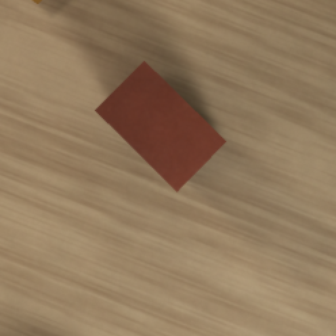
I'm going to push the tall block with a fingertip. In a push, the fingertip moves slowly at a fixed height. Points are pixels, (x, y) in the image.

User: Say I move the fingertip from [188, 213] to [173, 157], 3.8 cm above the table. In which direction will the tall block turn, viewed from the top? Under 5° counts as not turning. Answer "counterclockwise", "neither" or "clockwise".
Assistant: neither
